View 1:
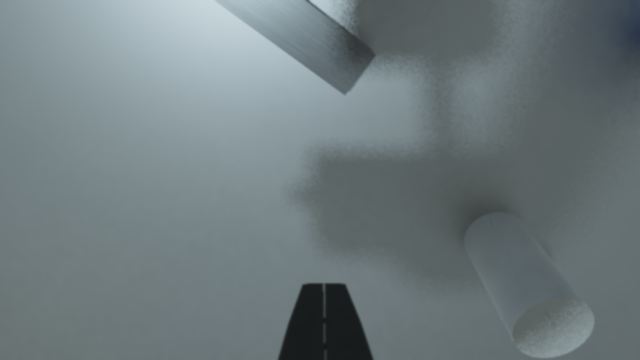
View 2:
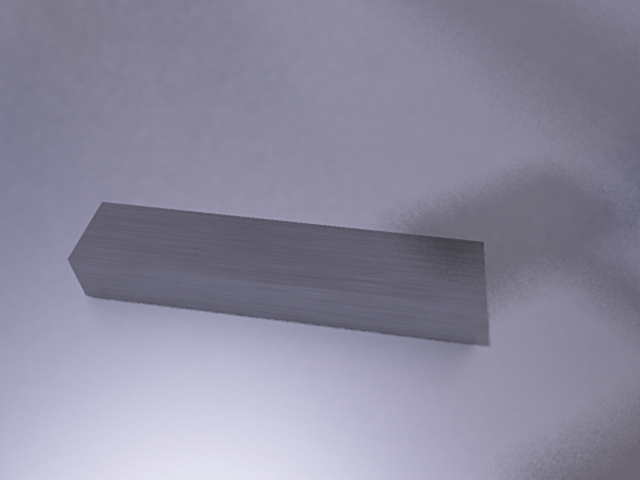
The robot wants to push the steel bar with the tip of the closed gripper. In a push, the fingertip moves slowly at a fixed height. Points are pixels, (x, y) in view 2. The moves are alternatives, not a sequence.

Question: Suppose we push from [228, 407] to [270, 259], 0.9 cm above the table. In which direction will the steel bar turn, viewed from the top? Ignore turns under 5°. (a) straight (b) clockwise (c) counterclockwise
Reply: b

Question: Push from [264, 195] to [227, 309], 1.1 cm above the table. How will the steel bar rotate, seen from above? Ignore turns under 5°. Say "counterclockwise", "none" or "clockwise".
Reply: counterclockwise

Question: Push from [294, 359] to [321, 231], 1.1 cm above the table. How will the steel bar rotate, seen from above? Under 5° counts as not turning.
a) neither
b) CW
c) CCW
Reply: c
